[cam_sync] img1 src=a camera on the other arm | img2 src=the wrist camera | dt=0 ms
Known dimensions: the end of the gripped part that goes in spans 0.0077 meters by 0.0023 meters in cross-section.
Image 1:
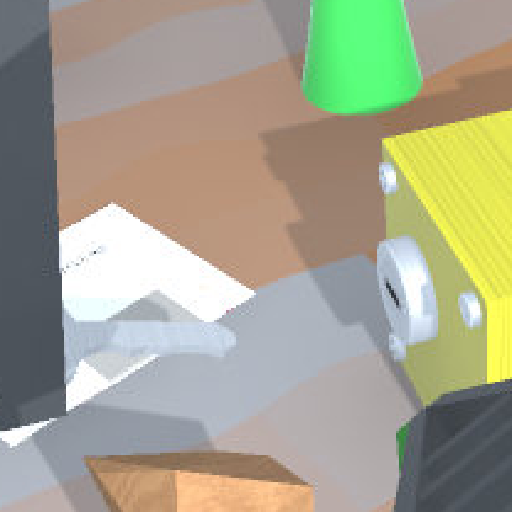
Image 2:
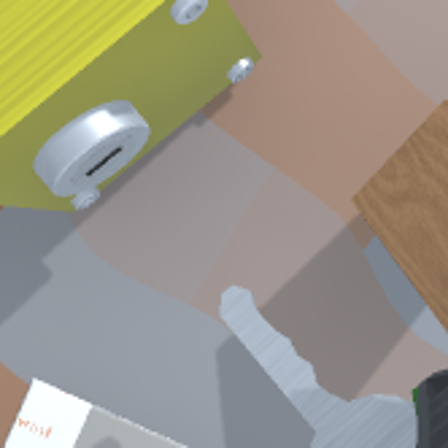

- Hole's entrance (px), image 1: (392, 293)
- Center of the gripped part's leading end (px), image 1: (233, 342)
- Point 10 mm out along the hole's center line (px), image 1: (343, 306)
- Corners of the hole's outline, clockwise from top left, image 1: (385, 275), (399, 300), (400, 311), (386, 286)
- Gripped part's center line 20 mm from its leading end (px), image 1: (131, 342)
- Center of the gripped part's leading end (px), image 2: (228, 291)
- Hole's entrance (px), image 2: (103, 161)
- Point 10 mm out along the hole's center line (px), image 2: (139, 204)
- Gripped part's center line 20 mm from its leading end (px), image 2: (297, 373)
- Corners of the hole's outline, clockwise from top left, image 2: (83, 175), (118, 146), (123, 148), (89, 176)
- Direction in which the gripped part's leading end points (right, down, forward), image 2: [-0.65, -0.66, 0.37]
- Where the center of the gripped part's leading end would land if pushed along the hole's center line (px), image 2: (114, 151)
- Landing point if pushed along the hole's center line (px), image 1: (397, 300)
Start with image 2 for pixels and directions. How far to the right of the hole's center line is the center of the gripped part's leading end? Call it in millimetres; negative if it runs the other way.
2.5
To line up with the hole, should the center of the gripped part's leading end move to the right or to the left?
Left
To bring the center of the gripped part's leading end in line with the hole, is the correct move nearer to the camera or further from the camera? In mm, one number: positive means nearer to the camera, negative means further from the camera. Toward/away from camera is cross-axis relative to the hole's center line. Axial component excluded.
-0.9
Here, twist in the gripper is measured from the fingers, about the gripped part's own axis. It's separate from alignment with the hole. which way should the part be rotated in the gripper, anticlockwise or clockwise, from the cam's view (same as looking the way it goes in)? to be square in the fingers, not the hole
anticlockwise
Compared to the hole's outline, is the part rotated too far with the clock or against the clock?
with
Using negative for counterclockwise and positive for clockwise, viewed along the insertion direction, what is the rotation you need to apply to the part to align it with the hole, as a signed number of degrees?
-12°
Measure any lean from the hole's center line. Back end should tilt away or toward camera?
away
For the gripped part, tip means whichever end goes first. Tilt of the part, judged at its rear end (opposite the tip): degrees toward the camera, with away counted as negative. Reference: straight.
22°
